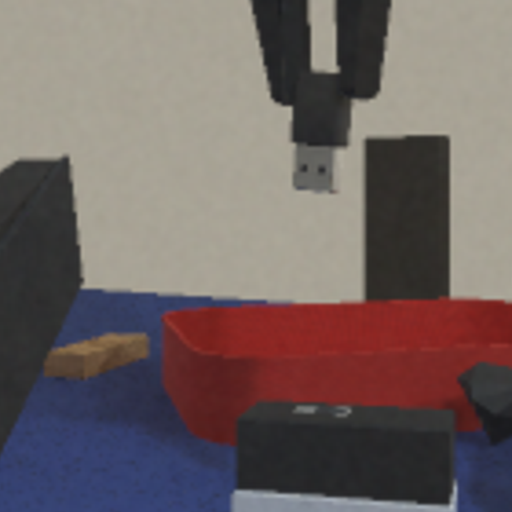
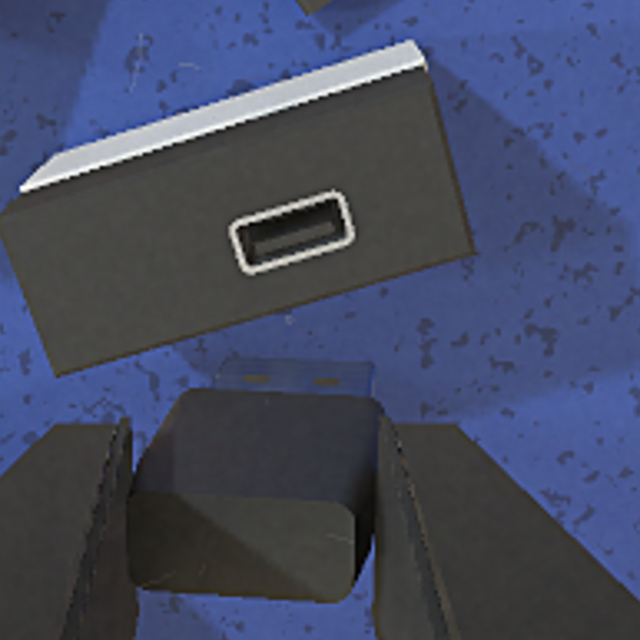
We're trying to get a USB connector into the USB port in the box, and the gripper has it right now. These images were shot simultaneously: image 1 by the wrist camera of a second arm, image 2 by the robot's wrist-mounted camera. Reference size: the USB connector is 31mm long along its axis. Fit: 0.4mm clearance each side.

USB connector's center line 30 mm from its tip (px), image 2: (241, 542)
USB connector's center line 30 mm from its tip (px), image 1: (324, 76)
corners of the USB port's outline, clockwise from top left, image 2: (234, 227), (337, 195), (349, 238), (247, 268)
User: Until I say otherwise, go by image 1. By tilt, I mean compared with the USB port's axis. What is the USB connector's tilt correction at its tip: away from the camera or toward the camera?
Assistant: The tip needs 3° toward the camera.
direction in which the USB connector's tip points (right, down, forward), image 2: [0.15, -0.38, 0.91]
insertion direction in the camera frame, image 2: [0.04, -0.39, 0.92]
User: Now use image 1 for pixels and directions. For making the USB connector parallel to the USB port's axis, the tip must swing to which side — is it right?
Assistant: yes
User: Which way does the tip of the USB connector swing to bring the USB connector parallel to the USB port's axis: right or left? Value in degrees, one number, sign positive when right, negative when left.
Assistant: +5
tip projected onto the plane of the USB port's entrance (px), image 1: (316, 410)
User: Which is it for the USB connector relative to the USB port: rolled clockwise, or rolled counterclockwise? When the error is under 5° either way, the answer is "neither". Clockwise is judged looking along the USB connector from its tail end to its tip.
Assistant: clockwise
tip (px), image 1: (315, 190)
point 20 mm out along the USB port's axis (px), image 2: (288, 274)
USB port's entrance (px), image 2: (291, 232)
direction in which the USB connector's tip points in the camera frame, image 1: [-0.08, 0.99, 0.06]
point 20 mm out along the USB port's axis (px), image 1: (322, 334)
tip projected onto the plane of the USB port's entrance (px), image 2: (306, 229)
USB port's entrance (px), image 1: (322, 410)
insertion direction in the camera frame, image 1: [0.00, 1.00, 0.01]
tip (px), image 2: (299, 385)
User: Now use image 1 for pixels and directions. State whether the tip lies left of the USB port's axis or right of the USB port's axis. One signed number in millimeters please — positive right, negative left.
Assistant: -1.7
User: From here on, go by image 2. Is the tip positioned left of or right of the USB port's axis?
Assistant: right
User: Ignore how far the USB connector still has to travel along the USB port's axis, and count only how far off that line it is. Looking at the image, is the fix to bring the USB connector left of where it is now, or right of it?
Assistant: The fix is to bring it left.
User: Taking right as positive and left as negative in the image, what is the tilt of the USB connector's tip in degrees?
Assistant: 6°
